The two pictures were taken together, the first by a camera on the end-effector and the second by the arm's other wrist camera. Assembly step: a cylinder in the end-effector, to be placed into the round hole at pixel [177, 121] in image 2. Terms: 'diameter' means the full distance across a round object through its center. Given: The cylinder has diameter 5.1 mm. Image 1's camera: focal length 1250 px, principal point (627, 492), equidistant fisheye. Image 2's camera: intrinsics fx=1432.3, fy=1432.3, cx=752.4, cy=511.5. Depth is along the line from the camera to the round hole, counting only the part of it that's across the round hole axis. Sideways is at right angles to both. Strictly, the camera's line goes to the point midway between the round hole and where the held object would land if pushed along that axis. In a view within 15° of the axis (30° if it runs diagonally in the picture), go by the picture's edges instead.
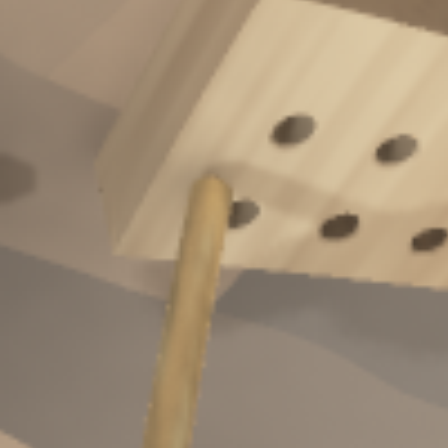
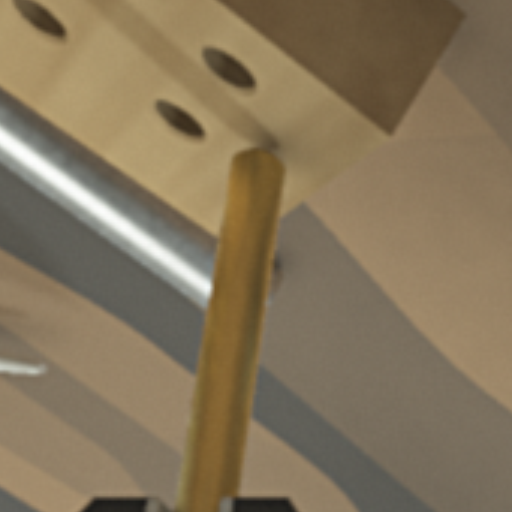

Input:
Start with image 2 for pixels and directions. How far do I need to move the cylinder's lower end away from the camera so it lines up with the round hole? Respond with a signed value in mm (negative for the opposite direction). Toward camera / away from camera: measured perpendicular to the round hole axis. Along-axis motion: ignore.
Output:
8

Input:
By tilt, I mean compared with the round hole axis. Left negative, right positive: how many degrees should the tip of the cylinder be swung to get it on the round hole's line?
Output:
18°
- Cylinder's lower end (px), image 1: (213, 184)
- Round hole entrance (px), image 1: (294, 133)
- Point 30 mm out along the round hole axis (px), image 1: (365, 339)
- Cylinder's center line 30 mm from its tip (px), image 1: (171, 415)
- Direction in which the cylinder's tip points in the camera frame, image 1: [-0.01, -0.92, 0.40]
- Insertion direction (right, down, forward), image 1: [-0.38, -0.86, 0.35]
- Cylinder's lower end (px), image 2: (259, 159)
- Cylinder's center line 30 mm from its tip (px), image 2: (217, 436)
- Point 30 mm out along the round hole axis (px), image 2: (7, 365)
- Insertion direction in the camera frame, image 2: [0.36, -0.85, 0.39]
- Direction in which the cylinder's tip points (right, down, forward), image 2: [-0.01, -0.92, 0.40]
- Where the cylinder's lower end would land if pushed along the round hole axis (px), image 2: (269, 144)
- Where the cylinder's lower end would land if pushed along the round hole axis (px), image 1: (210, 173)

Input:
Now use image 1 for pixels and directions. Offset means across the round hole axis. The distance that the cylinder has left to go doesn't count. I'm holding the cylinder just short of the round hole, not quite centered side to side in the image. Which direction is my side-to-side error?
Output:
Leftward.

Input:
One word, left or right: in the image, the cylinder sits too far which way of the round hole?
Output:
left
